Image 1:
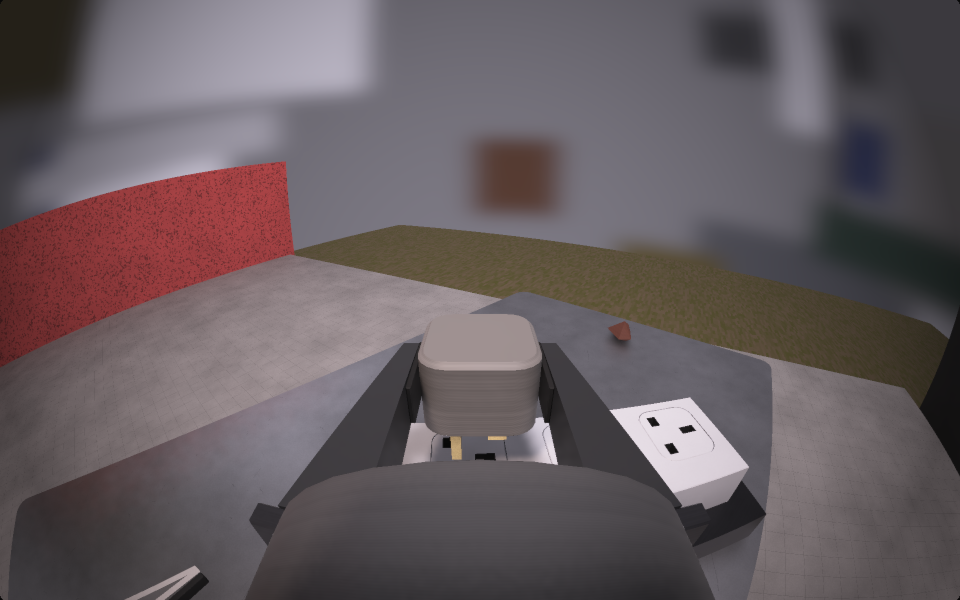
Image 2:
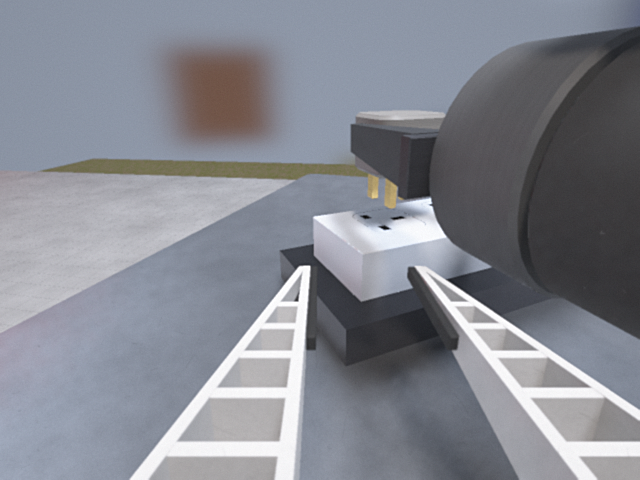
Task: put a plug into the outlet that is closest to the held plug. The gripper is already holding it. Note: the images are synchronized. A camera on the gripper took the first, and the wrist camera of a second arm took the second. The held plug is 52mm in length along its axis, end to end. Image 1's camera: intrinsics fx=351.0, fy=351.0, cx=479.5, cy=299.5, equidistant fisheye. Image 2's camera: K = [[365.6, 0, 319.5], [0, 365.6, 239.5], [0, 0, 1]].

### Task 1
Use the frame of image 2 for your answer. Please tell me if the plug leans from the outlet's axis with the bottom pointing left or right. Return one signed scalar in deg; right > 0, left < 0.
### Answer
0
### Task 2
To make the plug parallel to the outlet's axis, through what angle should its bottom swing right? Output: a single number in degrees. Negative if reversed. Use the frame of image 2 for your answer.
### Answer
0
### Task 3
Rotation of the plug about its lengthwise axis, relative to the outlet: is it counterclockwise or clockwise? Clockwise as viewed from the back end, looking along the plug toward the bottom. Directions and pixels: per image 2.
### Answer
Clockwise
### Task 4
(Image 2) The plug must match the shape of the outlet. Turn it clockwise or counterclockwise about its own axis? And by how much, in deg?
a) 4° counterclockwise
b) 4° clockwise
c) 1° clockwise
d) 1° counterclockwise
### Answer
a
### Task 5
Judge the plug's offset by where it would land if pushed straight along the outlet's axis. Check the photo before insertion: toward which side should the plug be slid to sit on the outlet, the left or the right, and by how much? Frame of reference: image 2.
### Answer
The left, 3.3 mm
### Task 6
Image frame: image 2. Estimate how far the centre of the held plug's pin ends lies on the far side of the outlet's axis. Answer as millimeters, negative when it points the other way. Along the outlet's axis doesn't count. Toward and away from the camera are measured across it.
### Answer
4.4
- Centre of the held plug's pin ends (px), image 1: (480, 437)
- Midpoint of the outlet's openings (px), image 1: (468, 458)
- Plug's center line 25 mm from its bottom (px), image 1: (480, 393)
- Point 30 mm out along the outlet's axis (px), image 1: (467, 408)
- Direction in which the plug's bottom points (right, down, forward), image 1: [0.00, 0.93, 0.36]
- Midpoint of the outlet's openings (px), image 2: (387, 219)
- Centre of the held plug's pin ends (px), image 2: (394, 200)
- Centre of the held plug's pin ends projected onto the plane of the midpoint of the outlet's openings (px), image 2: (393, 217)
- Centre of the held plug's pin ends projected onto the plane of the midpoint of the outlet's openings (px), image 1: (480, 455)
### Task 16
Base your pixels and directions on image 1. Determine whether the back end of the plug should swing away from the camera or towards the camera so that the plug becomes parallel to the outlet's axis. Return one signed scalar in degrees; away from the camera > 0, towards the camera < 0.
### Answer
0
